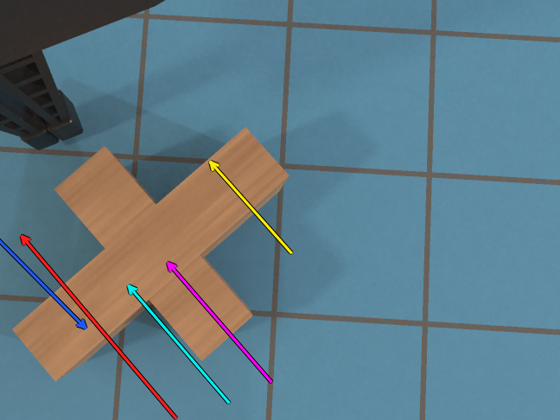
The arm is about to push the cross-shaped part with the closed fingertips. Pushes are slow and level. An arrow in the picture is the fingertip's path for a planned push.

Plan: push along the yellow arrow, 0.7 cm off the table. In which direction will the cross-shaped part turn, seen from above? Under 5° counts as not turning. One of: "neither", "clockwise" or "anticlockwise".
anticlockwise
